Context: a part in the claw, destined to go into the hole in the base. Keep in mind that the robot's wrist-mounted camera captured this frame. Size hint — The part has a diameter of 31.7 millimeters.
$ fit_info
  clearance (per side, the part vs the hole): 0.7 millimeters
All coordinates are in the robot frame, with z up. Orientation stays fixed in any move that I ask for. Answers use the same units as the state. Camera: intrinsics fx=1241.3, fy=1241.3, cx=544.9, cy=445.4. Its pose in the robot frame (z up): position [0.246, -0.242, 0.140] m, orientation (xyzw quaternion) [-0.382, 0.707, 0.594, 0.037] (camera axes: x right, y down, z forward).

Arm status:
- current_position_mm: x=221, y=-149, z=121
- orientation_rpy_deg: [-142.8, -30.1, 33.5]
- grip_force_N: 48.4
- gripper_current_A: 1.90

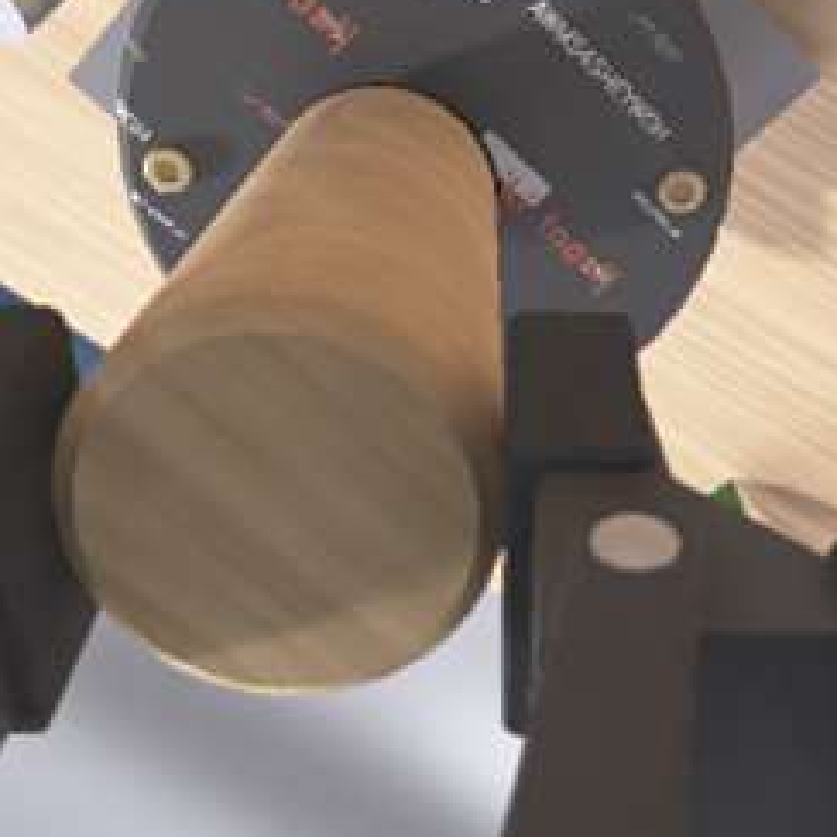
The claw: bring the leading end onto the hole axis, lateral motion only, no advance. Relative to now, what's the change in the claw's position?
x=-1, y=0, z=0
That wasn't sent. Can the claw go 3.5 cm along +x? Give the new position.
x=256, y=-149, z=121
